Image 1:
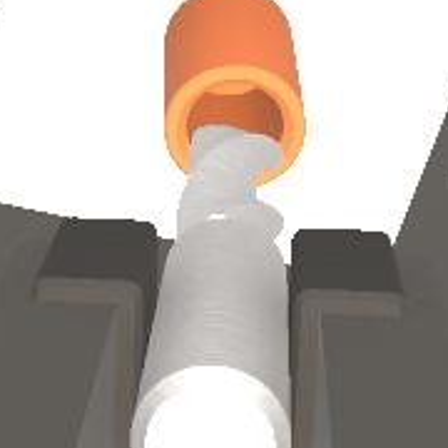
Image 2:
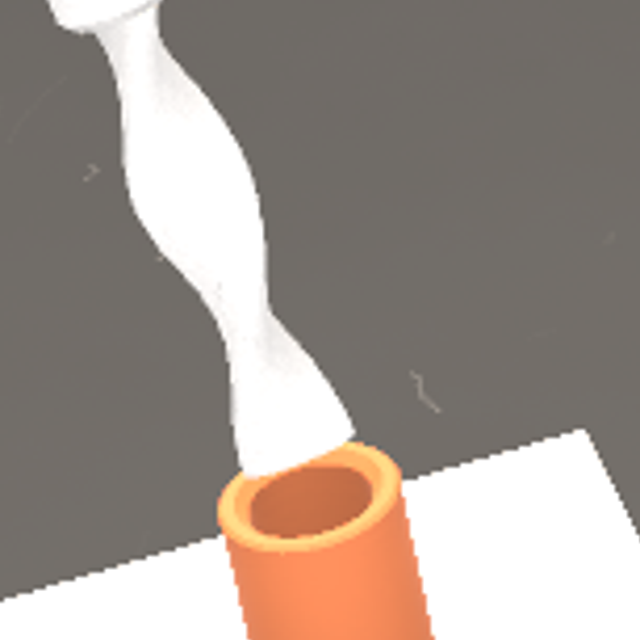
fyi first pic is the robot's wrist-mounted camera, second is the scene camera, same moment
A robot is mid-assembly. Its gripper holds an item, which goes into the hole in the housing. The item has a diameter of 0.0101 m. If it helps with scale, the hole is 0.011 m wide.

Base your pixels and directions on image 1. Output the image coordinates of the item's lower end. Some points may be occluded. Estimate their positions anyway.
(236, 149)
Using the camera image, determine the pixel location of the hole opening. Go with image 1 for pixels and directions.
(235, 131)
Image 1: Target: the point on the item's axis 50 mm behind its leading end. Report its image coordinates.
(222, 303)
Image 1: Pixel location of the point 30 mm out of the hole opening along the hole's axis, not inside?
(247, 284)
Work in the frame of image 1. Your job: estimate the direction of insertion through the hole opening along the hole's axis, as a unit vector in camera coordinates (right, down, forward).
[-0.03, -0.55, 0.83]
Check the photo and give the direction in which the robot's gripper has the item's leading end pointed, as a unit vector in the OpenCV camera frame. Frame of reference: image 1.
[0.03, -0.30, 0.95]
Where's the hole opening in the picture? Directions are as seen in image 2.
(308, 492)
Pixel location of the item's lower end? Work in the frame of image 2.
(299, 454)
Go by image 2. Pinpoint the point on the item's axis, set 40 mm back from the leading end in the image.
(128, 34)
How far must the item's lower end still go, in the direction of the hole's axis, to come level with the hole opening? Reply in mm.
4.0 mm
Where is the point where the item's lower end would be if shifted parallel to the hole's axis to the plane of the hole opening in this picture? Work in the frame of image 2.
(308, 492)
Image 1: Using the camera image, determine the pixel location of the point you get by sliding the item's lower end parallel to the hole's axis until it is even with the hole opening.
(235, 131)
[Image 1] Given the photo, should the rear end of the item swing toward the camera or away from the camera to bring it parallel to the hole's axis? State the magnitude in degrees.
Away, 16°
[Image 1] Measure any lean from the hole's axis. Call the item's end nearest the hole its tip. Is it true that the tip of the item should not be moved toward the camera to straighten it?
No
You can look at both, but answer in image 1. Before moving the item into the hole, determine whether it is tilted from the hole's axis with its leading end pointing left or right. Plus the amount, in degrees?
Right, 2°
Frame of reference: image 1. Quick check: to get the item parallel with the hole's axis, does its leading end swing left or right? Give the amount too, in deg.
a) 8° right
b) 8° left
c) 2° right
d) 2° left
d
